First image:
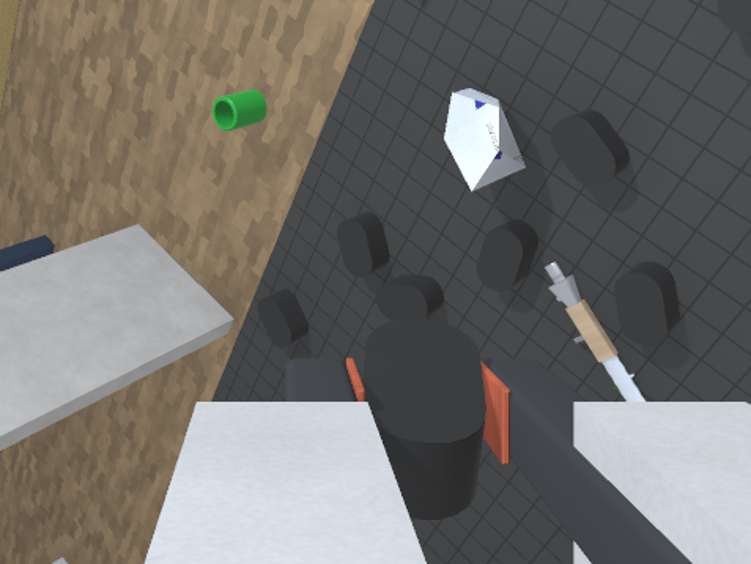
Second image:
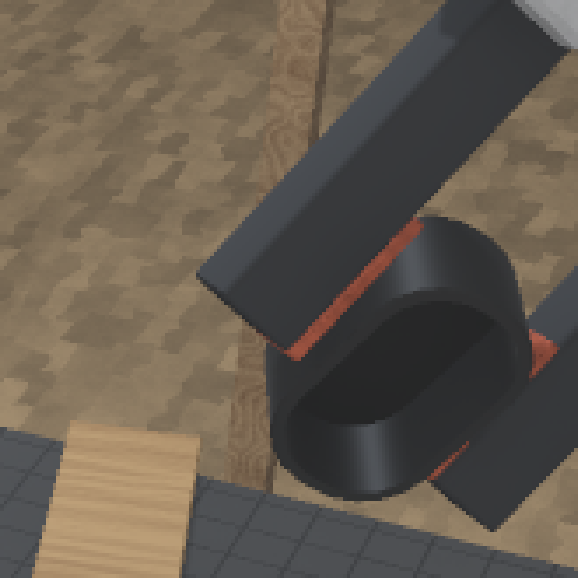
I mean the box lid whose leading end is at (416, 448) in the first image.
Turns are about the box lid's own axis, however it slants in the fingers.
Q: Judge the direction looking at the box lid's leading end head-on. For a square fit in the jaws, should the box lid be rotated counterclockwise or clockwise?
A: clockwise
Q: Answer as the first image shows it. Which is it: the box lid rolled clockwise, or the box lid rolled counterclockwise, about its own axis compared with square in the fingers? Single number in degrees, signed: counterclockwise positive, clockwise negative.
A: -8.0
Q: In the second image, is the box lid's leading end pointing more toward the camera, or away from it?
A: toward
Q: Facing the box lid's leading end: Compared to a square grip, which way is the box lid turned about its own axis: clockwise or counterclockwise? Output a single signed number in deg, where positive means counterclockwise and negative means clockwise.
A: 8.0
